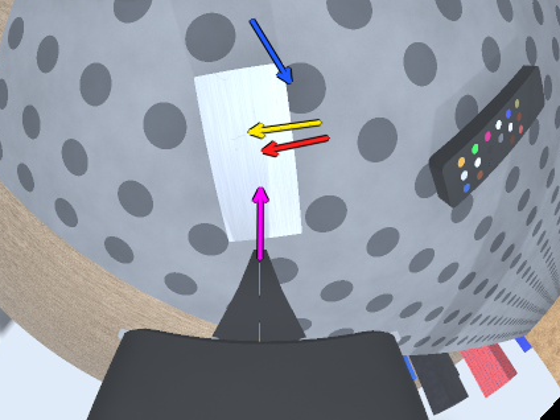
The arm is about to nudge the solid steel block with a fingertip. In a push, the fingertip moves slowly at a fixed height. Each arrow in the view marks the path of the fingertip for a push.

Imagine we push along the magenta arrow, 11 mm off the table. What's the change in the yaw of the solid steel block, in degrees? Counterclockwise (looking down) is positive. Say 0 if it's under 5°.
0
